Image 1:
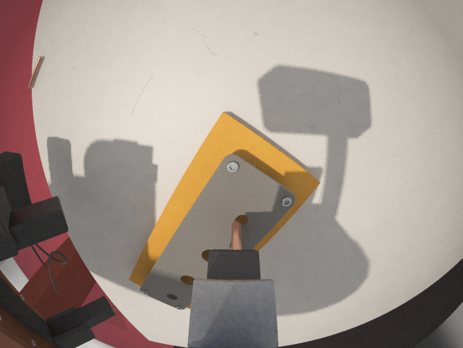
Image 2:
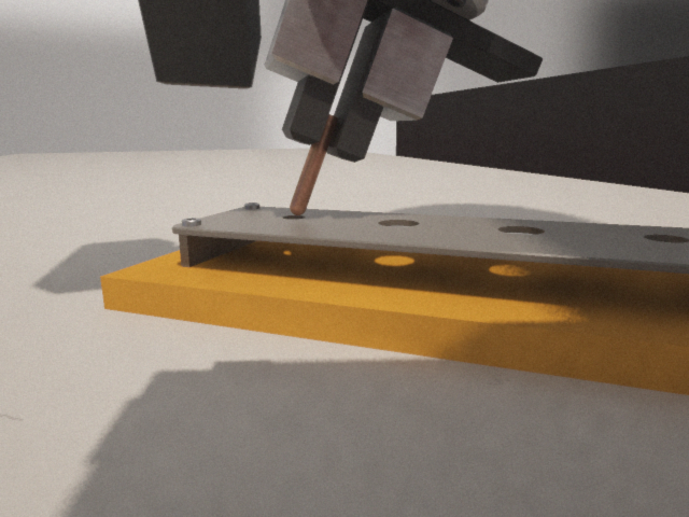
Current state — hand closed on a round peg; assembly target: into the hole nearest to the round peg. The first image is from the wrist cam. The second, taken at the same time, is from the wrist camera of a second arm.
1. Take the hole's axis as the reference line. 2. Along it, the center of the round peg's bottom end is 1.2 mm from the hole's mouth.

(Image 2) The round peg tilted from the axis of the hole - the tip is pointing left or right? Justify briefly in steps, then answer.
Tip at (295,214)
30 mm back along its center line: (328,120)
If it were straight, that would be at (291,113)
The difference has a component of 36.6 px right
At about 3.37 px/mm, that's 36.6 / 3.37 = 10.9 mm
Its tail end leans asin(10.9 / 30) = 21° that way, so its tip points left
Answer: Left

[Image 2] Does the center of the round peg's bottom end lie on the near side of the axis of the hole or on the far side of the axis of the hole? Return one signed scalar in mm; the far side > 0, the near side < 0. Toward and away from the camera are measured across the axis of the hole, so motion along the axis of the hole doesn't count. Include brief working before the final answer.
Image 2: tip at (295,214), hole at (294,217)
Image 1: tip at (236,221), hole at (242,220)
Let g be the gap along the axis, d the offset away from image 2's camera, and s the offset to the right in image 2
s ≈ 0.4 mm
In image 2 it looks 0.7 mm out along the axis: 0.99 g + 0.16 d = 0.7
In image 1 it looks -3.2 mm across the axis (right is positive): 0.98 d - 0.2 s = -3.2
Solving: g = 1.2 mm, d = -3.2 mm
Answer: -3.2

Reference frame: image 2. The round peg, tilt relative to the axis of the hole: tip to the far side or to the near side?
Near side
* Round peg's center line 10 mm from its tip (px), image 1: (236,238)
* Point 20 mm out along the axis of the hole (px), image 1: (243,245)
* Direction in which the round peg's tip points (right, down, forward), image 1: [0.01, -0.66, 0.75]
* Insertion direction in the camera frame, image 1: [0.01, -0.34, 0.94]
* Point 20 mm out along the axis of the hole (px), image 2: (291,152)
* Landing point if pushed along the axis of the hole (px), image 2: (295,218)
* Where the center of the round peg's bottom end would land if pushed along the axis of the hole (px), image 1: (236,220)

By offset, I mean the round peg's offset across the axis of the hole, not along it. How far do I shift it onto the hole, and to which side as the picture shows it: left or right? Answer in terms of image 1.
3.2 mm to the right

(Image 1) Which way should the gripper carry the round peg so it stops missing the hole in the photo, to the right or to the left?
It should carry it to the right.
